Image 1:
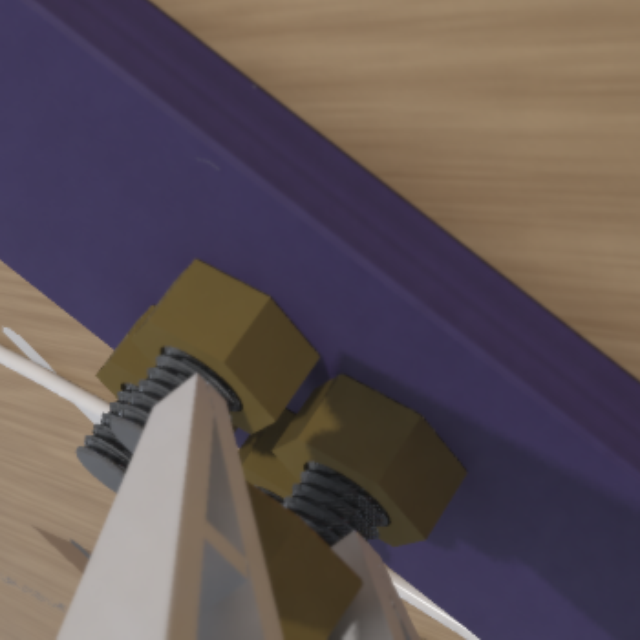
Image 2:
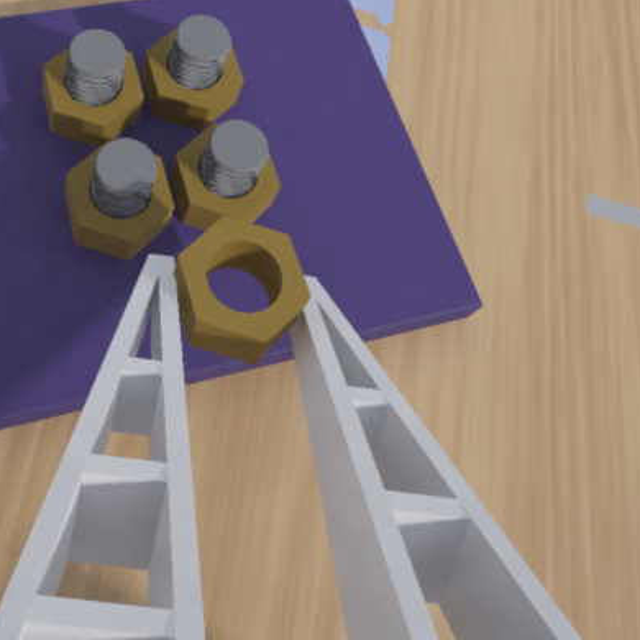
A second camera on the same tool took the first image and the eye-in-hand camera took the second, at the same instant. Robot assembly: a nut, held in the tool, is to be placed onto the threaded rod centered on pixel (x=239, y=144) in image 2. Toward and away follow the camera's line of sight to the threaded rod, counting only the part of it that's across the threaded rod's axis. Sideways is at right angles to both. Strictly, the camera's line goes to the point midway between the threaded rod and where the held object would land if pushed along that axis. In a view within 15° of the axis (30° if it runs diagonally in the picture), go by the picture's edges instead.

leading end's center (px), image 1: (274, 518)
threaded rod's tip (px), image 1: (147, 452)
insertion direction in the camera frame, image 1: [0.58, -0.71, 0.40]
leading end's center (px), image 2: (233, 302)
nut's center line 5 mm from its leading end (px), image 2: (239, 287)
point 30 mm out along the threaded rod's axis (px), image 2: (284, 41)
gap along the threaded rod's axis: 3.6 mm
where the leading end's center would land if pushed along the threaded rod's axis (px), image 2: (228, 310)
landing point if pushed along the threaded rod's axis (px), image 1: (298, 483)
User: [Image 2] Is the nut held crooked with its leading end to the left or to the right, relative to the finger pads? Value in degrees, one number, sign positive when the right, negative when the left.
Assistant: +2
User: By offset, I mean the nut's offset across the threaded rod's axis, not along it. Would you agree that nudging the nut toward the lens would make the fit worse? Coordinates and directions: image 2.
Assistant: Yes
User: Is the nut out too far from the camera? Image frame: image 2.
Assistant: No
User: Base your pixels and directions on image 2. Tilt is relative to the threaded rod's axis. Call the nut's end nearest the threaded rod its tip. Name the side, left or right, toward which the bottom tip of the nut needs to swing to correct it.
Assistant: left
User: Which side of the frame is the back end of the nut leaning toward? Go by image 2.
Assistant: Left
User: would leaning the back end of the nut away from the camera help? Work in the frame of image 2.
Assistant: no
